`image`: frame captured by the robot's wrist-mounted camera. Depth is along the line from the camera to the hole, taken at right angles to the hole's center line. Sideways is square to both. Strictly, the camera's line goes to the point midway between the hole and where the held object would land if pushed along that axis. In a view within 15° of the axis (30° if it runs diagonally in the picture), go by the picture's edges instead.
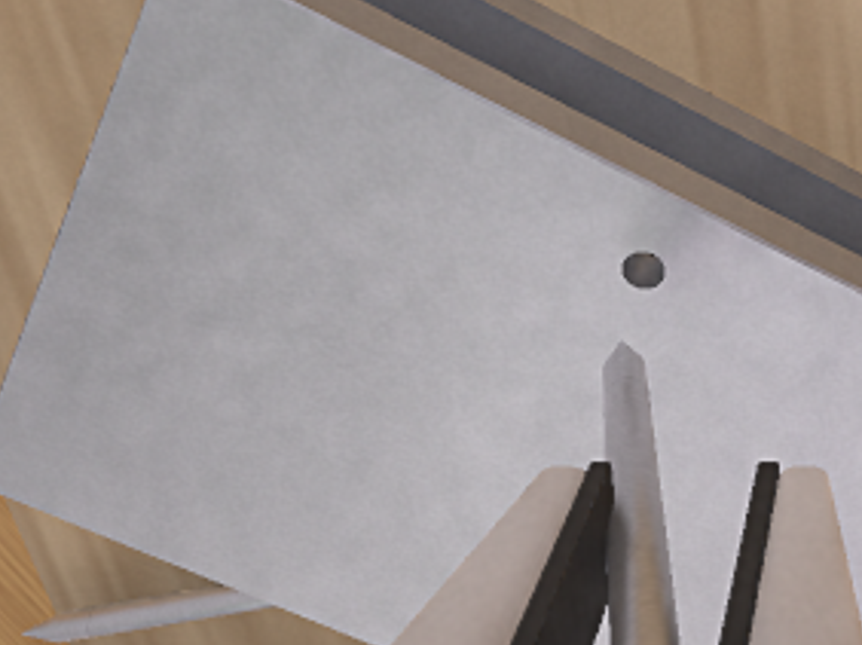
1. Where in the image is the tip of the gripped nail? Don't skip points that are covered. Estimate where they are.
[621, 344]
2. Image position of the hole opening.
[643, 270]
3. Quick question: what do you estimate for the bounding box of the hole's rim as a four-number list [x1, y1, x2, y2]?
[621, 251, 665, 289]
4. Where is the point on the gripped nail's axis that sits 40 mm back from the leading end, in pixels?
[639, 568]
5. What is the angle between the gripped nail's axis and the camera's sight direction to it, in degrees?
24°
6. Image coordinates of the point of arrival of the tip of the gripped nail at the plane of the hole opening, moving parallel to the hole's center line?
[633, 317]
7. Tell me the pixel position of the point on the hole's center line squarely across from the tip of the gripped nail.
[632, 295]
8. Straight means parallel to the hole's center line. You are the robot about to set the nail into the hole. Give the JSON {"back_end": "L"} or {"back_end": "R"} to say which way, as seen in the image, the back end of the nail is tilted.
{"back_end": "R"}
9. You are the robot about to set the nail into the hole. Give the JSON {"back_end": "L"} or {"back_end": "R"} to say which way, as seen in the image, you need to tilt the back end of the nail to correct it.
{"back_end": "L"}
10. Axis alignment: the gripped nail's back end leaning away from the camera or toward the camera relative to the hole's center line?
toward
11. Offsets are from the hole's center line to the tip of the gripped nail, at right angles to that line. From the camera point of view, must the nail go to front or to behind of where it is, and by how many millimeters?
To front, 6.5 mm
